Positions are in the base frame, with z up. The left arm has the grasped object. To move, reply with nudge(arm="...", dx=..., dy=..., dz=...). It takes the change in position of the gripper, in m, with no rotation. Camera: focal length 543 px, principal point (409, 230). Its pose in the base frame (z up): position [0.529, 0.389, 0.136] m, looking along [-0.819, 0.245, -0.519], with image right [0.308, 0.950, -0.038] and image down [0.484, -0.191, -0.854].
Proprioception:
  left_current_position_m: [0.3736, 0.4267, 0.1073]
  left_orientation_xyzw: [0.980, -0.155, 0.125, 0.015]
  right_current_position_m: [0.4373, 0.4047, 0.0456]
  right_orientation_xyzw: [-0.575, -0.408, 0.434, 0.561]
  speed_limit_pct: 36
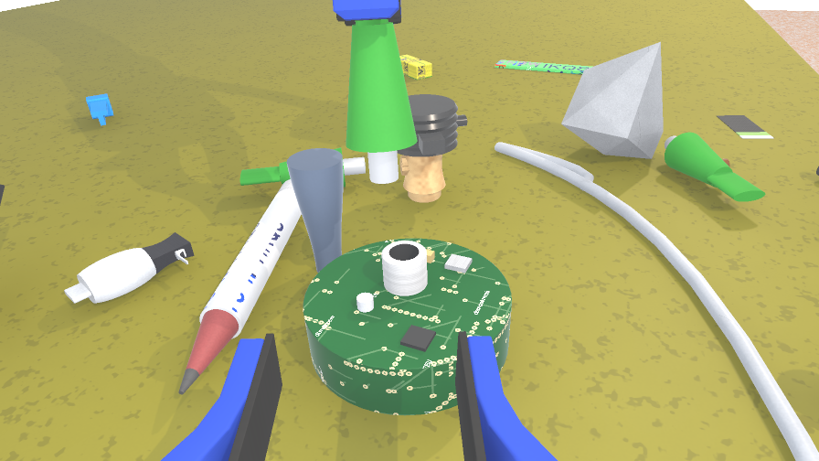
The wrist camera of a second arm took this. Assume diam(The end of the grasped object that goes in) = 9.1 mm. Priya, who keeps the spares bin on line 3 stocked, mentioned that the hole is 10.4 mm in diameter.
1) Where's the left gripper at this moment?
[0.3736, 0.4267, 0.1073]
